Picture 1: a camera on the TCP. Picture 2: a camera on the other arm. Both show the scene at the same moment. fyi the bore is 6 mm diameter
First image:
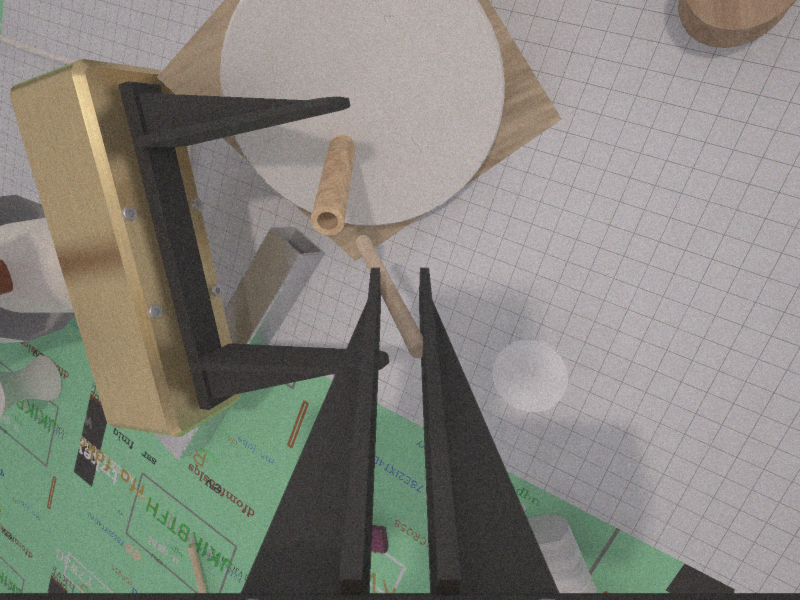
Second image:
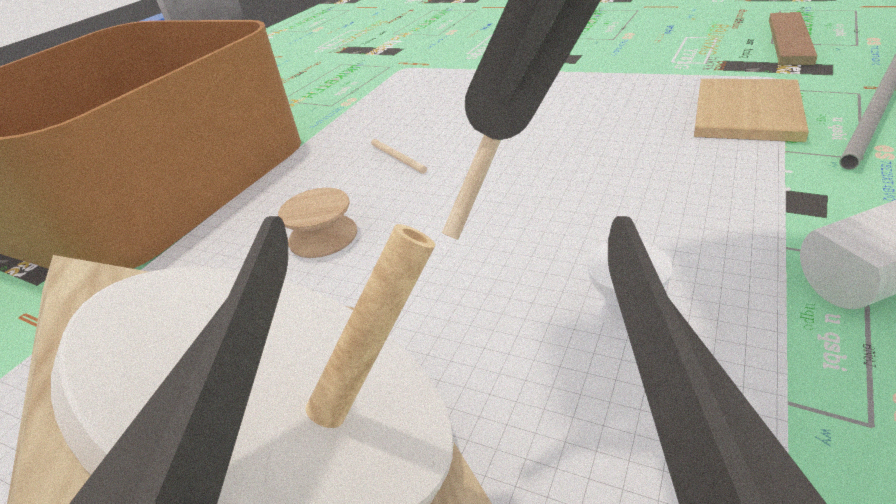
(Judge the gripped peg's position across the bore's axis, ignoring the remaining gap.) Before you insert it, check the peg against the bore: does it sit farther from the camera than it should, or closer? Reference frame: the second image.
Farther
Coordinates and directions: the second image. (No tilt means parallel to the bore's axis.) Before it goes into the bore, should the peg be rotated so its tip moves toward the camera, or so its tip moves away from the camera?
It should be rotated so its tip moves away from the camera.
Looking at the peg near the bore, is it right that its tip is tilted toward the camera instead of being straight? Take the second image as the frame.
Yes
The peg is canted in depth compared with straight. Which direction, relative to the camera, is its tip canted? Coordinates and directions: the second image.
Toward the camera
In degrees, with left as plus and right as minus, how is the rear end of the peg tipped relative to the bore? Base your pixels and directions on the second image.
+4.1°
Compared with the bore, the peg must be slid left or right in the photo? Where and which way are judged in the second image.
Left
